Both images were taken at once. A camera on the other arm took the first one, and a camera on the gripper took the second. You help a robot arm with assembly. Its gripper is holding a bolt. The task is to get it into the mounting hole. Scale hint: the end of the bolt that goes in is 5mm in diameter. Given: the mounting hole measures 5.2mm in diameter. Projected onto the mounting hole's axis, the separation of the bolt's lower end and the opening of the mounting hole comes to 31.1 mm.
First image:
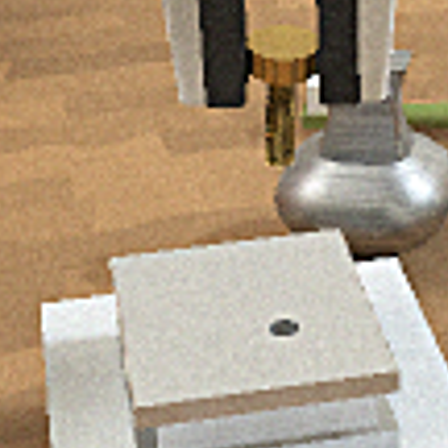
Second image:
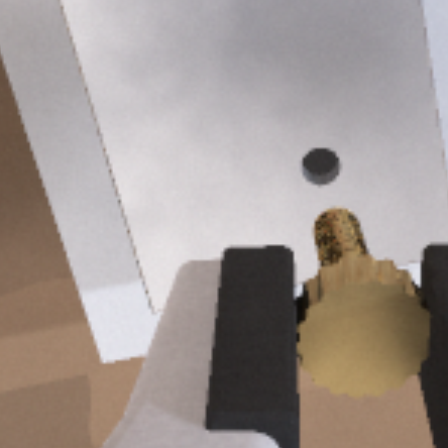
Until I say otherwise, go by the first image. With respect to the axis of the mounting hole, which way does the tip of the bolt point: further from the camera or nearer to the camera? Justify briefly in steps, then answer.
If it were straight, the bolt would be seen about 63° from end-on
It's seen about 57° from end-on
Its rear end leans 63 - 57 = 6° nearer to the camera, so its tip points further from the camera
Answer: Further

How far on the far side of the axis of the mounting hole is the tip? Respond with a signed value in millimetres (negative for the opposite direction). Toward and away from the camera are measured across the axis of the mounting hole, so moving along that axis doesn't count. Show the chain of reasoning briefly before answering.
The first image: tip at [279, 159], mounting hole at [283, 328]
The second image: tip at [336, 227], mounting hole at [320, 166]
Let g be the gap along the axis, d the offset away from the first image's camera, and s the offset to the right in the first image
s ≈ 0.8 mm
In the first image it looks 27.6 mm out along the axis: 0.84 g + 0.55 d = 27.6
In the second image it looks 6.4 mm out along the axis: 0.3 g - 0.95 d + 0.05 s = 6.4
Solving: g = 30.9 mm, d = 3.1 mm
Answer: 3.1

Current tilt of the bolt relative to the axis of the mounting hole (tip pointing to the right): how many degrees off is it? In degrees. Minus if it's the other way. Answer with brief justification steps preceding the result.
Tip at [279, 159]
20 mm back along its center line: [282, 53]
If it were straight, that would be at [274, 48]
The difference has a component of 8.3 px to the right
At about 6.28 px/mm, that's 8.3 / 6.28 = 1.3 mm
Its rear end leans asin(1.3 / 20) = 4° that way, so its tip points to the left
Answer: -4

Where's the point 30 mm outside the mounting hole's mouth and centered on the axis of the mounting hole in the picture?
[275, 174]

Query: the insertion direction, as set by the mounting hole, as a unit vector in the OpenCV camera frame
[0.04, 0.89, 0.45]

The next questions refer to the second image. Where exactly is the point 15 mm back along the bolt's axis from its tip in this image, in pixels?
[354, 299]

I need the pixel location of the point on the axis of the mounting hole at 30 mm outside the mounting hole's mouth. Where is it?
[329, 251]

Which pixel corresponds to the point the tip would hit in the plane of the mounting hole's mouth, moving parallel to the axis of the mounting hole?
[325, 144]

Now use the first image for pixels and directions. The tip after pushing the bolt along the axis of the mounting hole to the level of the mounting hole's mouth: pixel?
[287, 318]
